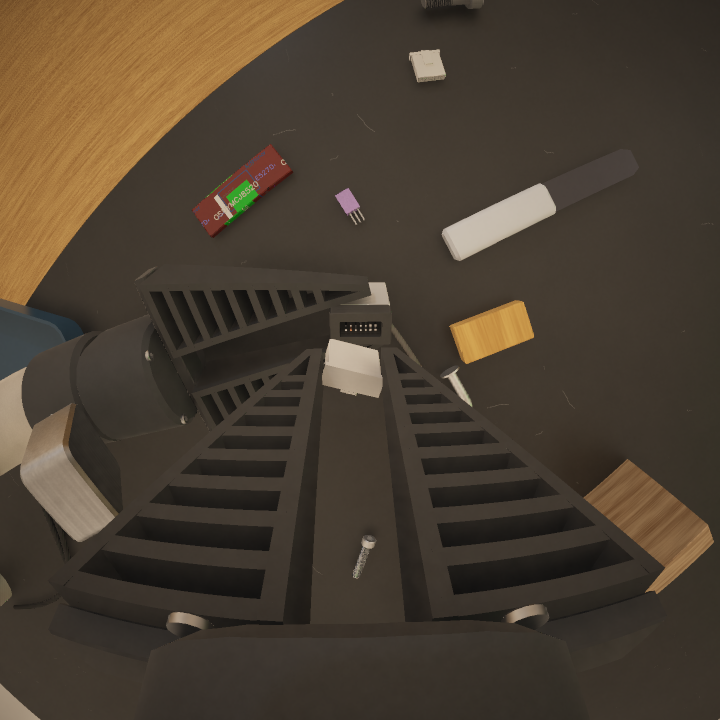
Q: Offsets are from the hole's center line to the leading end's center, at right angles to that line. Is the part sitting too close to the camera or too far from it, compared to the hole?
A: Too close

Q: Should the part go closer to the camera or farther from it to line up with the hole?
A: Farther

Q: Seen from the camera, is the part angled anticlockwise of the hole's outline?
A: No

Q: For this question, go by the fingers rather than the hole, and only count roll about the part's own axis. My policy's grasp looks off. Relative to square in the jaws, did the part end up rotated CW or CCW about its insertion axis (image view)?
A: CW

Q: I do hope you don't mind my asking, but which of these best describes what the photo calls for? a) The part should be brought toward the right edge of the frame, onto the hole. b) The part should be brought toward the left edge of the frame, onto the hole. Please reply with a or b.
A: a

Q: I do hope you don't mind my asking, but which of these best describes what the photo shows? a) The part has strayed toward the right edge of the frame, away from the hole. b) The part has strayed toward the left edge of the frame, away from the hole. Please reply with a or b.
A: b

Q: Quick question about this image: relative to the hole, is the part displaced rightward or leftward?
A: It's displaced leftward.
